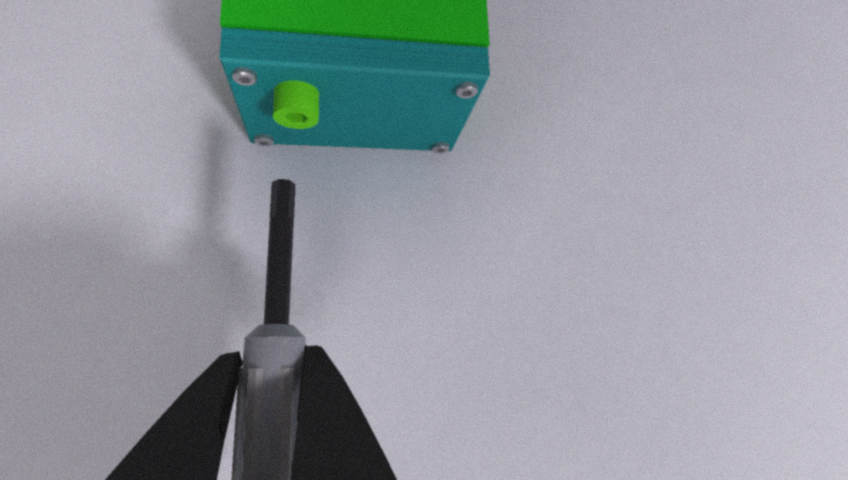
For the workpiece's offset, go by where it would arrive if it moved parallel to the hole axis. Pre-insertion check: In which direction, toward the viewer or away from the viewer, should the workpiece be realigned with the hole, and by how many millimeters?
Away from the viewer, 7.6 mm
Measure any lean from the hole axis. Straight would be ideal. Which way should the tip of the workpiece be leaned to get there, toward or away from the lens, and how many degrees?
Away from the lens, 2°
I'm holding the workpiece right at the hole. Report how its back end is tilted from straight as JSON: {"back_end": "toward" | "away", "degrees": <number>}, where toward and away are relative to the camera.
{"back_end": "away", "degrees": 2}
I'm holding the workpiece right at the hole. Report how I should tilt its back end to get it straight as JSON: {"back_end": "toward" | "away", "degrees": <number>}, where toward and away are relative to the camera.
{"back_end": "toward", "degrees": 2}
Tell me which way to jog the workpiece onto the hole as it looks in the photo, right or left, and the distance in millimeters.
Right, 2.6 millimeters
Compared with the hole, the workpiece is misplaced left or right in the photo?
Left
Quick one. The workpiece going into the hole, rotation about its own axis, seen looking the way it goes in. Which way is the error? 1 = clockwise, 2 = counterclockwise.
1
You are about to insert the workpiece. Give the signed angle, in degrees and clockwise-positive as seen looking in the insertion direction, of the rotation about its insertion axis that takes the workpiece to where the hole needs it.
-8°
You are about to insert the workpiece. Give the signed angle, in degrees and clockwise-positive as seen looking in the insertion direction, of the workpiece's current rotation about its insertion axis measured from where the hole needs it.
+8°
